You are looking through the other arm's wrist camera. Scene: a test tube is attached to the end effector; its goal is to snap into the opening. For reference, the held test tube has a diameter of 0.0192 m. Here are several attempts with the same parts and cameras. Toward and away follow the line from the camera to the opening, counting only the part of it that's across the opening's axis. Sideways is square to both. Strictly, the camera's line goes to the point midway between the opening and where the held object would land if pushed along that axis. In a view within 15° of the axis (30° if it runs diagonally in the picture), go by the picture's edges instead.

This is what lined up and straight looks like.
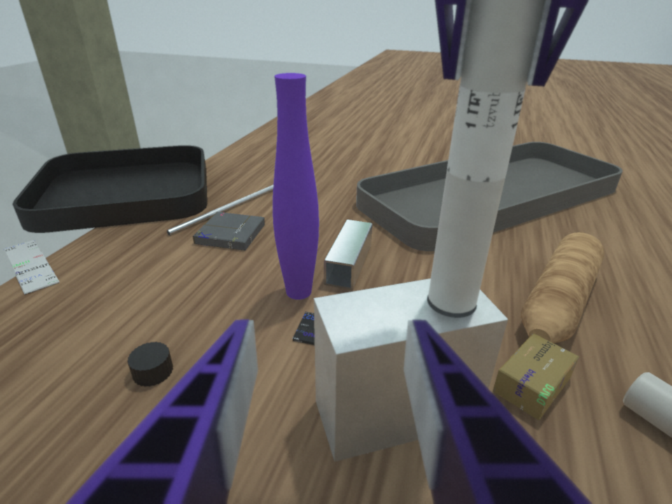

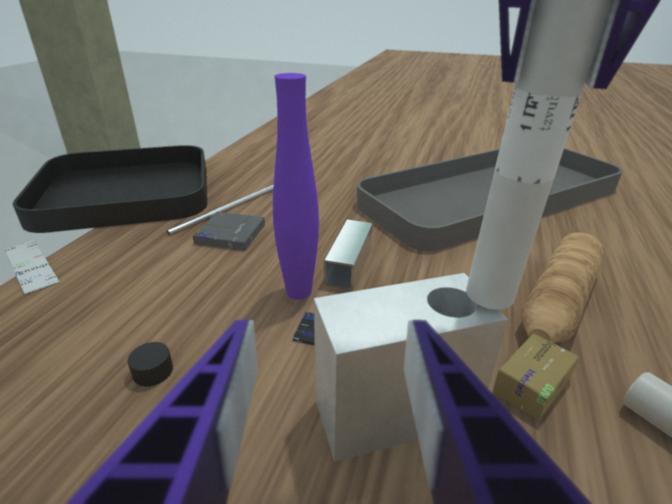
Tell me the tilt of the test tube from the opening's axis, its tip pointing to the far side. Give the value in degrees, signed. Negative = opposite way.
2

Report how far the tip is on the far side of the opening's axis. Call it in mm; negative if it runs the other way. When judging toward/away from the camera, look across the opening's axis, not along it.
9.3
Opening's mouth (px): (451, 301)
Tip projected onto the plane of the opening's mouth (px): (489, 296)

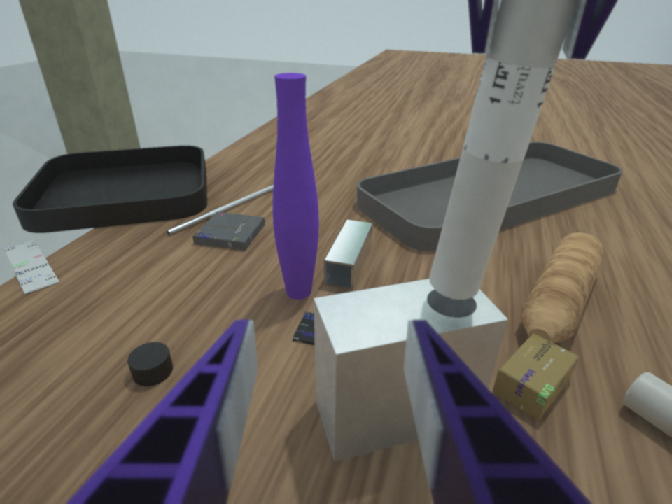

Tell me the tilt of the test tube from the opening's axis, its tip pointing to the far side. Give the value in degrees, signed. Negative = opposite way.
0

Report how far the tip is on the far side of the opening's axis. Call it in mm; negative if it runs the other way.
-1.9
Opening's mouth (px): (451, 301)
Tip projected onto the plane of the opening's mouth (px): (449, 304)

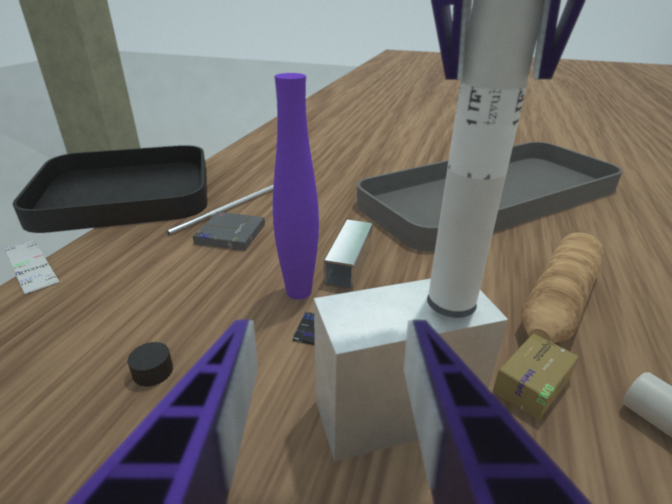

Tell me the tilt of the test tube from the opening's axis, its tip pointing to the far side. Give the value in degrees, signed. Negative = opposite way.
0

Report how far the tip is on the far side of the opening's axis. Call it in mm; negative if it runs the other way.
0.0
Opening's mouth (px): (451, 301)
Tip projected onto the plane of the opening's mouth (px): (451, 301)

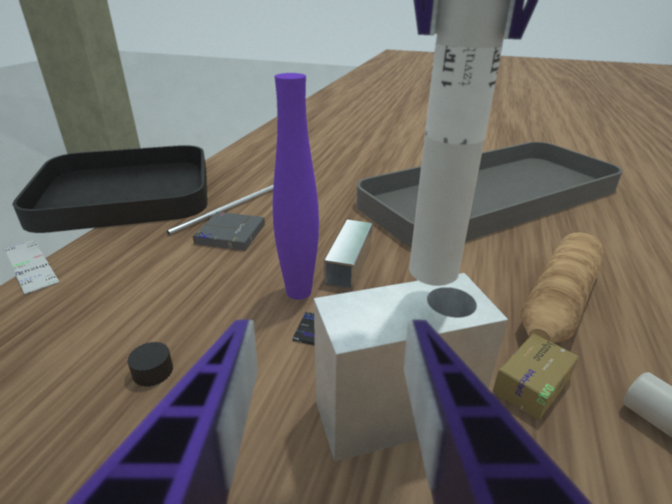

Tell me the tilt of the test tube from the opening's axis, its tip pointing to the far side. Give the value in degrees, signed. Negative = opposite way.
0
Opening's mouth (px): (451, 301)
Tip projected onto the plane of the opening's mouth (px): (429, 298)

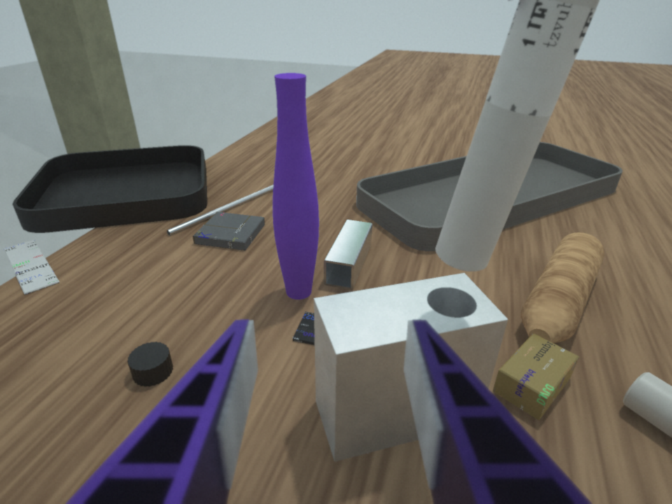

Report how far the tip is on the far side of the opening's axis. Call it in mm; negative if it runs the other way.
-6.2
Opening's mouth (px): (451, 301)
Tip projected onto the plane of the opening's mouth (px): (450, 311)

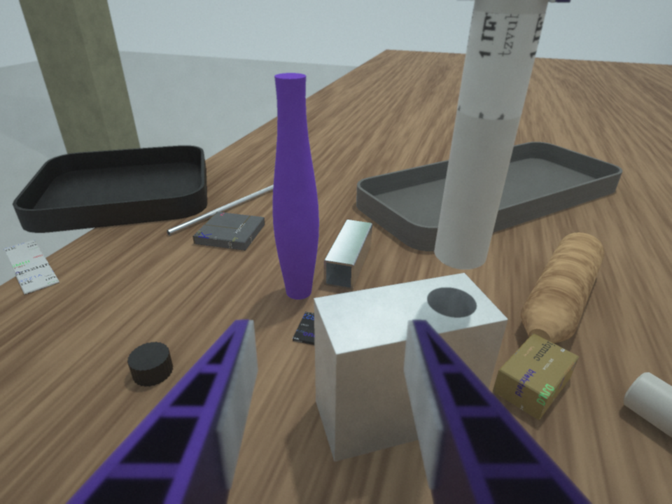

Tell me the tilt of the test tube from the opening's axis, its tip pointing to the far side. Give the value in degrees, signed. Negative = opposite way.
2

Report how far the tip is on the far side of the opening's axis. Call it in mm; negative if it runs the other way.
0.1
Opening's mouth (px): (451, 301)
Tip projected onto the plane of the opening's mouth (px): (451, 301)

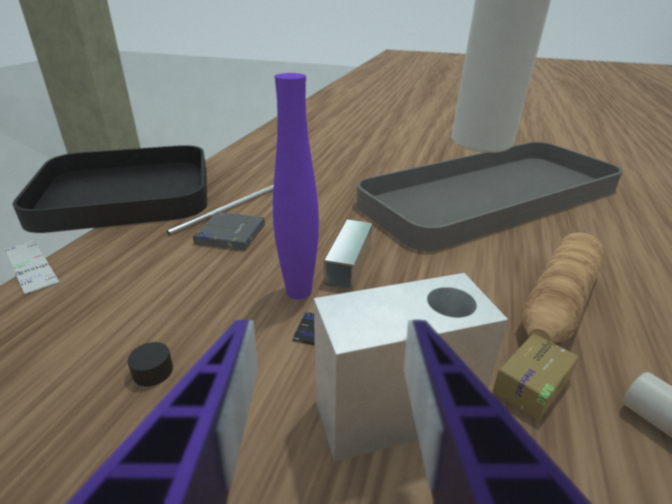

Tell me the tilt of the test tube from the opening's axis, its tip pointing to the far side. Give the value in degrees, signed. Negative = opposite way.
2

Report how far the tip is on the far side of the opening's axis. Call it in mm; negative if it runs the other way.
-4.2
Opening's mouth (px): (451, 301)
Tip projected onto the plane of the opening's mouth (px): (450, 308)
